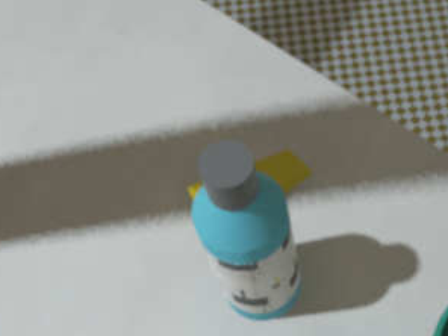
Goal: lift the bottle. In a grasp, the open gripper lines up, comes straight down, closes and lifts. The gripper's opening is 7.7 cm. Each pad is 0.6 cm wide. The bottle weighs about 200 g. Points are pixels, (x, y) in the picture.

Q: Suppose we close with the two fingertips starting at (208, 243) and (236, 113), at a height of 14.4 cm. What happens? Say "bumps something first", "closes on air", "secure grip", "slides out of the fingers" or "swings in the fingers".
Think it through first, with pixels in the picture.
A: Way in: clear.
The fingers overlap it by 1.0 cm from their tips.
Width at the pads: 2.7 cm
Once gripped, the pads press on it about 5° from head-on.
Weight: about 200 g
Center of mass: (250, 243), 0.3 cm horizontally from the middle of where it's gripped
The pads can hold that.
Answer: secure grip
